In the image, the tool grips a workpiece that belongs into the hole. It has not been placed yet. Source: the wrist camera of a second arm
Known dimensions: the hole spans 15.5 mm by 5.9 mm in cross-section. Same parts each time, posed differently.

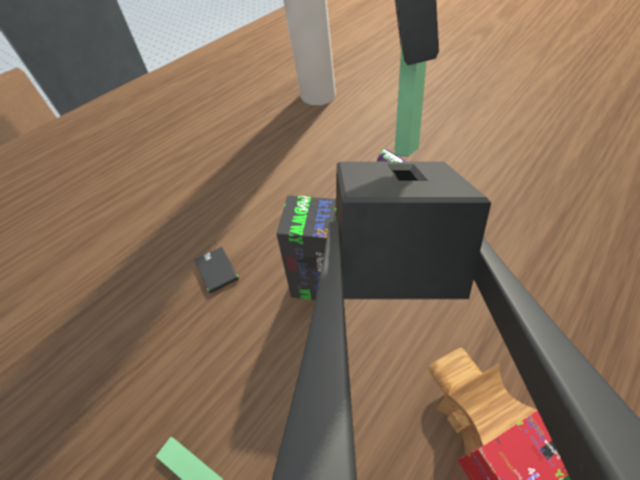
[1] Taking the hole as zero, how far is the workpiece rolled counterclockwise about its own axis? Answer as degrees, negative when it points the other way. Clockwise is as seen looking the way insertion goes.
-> -25.7

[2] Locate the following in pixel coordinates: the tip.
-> (406, 152)

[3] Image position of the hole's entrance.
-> (406, 171)

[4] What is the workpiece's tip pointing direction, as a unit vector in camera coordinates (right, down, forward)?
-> [0.02, 0.92, 0.40]

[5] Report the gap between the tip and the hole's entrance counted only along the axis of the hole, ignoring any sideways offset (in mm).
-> 5.3 mm

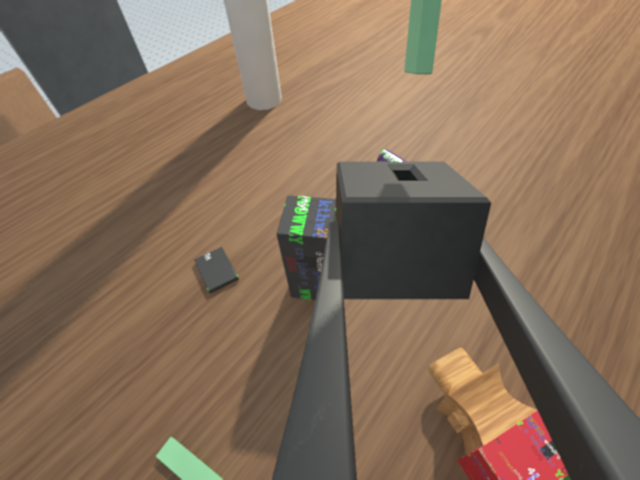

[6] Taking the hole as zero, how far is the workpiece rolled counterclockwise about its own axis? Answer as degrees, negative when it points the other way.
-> 0.0

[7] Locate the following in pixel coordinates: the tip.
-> (417, 73)

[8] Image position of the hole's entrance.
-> (406, 171)

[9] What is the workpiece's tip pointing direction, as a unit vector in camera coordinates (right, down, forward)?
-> [0.00, 0.89, 0.45]

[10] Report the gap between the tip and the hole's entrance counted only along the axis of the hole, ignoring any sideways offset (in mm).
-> 28.1 mm

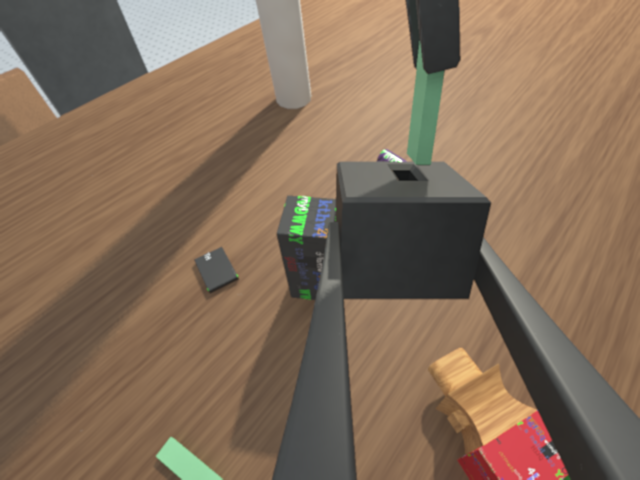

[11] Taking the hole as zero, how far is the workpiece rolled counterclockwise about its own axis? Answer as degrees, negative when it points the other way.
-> -1.3

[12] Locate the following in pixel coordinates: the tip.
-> (417, 159)

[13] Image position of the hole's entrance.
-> (406, 171)

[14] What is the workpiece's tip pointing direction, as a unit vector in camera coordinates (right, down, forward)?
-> [-0.01, 0.90, 0.45]

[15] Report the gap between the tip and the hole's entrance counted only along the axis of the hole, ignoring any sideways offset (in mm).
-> 3.5 mm

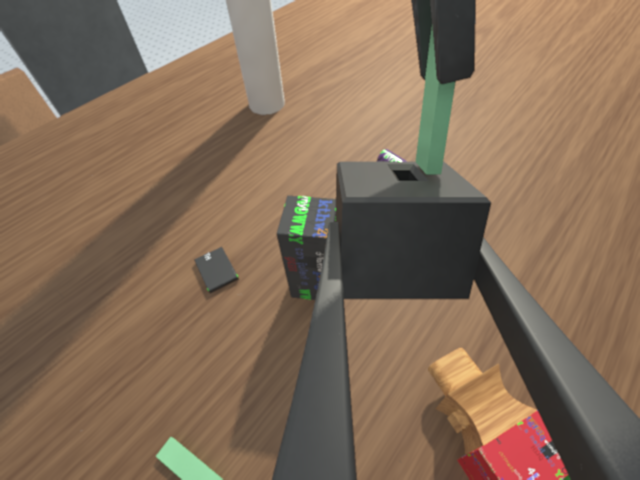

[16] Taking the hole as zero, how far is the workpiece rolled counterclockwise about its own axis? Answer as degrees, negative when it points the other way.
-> -0.4

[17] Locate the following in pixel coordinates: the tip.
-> (427, 168)

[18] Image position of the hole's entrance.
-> (406, 171)

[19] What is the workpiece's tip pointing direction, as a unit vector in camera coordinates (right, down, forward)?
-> [0.00, 0.89, 0.45]

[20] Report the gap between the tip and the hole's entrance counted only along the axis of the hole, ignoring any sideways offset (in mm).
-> 1.0 mm

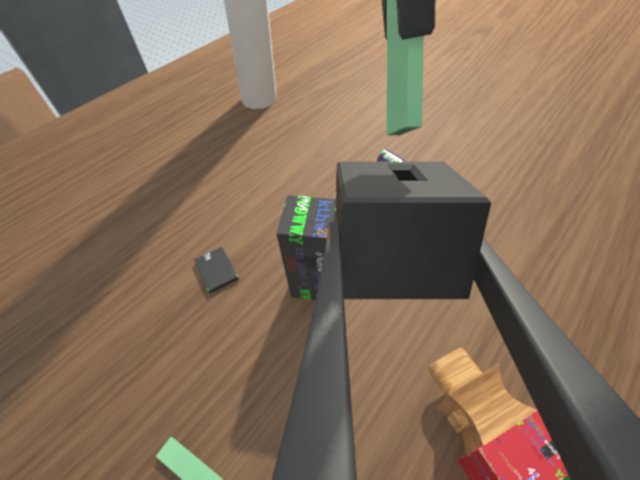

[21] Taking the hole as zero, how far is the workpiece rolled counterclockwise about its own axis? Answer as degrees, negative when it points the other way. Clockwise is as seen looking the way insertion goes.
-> +12.8

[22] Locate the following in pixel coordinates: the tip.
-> (403, 131)

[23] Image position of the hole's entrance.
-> (406, 171)

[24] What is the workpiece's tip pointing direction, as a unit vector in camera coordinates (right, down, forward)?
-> [0.02, 0.99, 0.12]

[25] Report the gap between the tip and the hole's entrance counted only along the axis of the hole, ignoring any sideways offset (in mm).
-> 12.7 mm

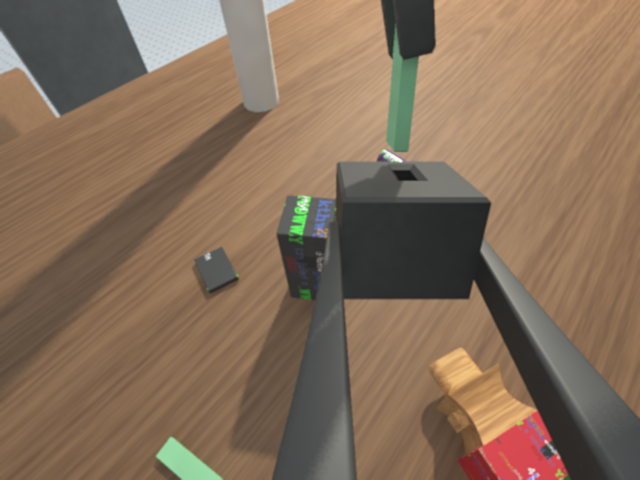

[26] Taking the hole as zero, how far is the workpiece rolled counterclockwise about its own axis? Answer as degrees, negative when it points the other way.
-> 0.0

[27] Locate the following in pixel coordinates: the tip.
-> (396, 146)

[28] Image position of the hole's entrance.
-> (406, 171)

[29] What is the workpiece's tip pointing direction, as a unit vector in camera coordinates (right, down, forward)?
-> [0.00, 0.89, 0.45]

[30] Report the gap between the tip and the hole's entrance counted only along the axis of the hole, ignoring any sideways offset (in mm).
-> 6.7 mm
